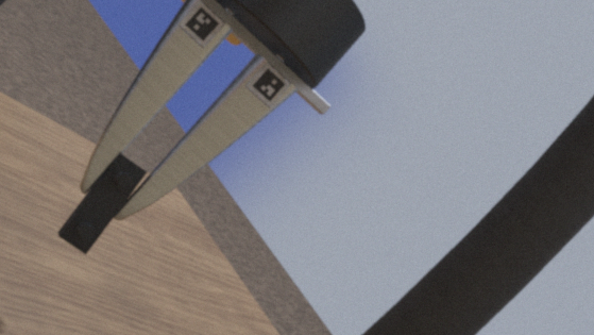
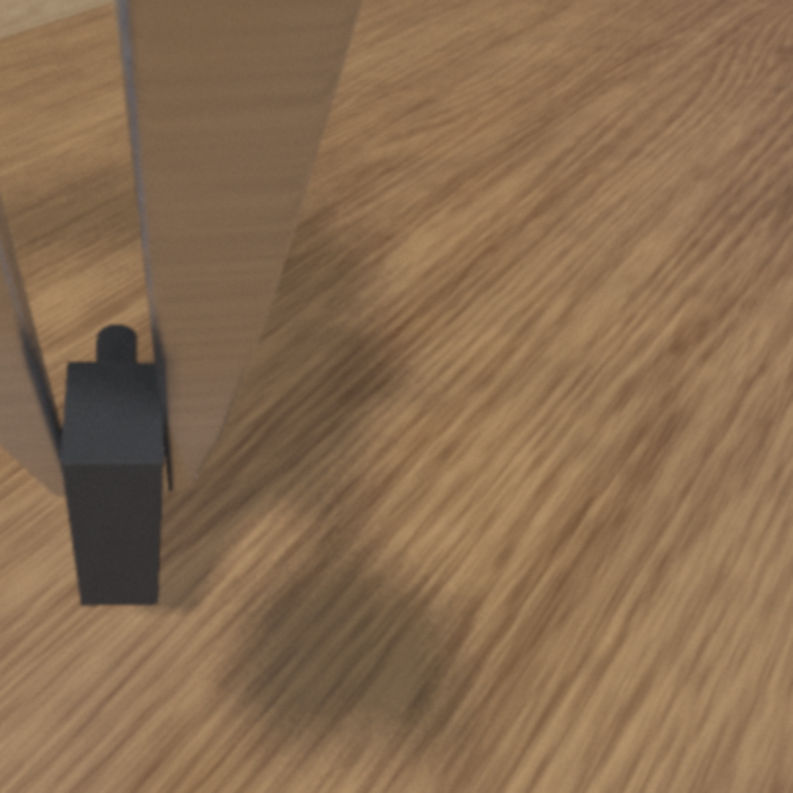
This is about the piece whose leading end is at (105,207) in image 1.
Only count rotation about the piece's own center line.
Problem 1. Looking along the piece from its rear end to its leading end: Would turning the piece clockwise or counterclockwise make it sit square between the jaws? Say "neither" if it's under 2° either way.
counterclockwise
